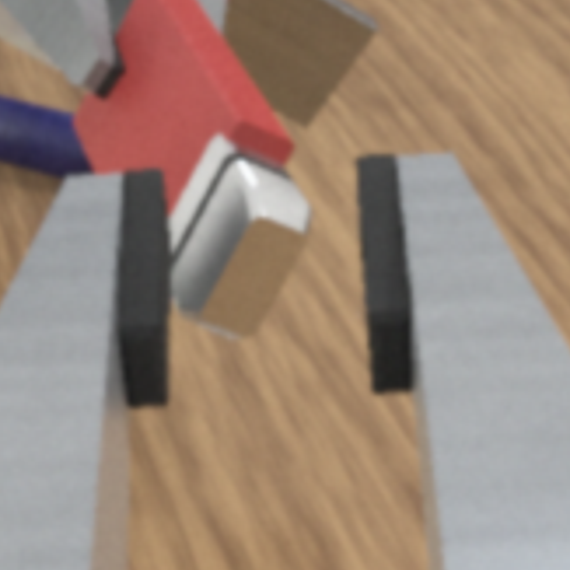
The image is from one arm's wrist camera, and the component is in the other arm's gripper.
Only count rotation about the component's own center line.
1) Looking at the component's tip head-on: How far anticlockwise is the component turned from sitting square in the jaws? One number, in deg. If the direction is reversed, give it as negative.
6

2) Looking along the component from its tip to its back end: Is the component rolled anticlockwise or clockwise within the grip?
Anticlockwise
